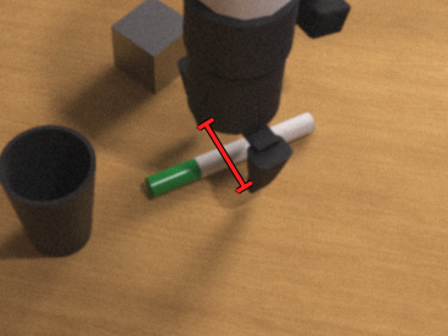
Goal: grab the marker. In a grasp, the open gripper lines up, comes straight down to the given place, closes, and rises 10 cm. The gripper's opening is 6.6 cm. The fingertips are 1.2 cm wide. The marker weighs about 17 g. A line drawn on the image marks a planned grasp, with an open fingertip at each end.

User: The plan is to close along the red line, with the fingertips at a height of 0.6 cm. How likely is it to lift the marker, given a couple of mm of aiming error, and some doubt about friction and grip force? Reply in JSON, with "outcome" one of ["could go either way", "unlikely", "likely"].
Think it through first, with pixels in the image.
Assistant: Open fingertips: (205, 123) and (244, 187)
Way in: clear.
The fingers overlap it by 1.0 cm from their tips.
Width at the pads: 1.6 cm
Once gripped, the pads press on it head-on.
Weight: about 17 g
Center of mass: (231, 154), 0.5 cm horizontally from the middle of where it's gripped
The pads can hold that.
Answer: {"outcome": "likely"}
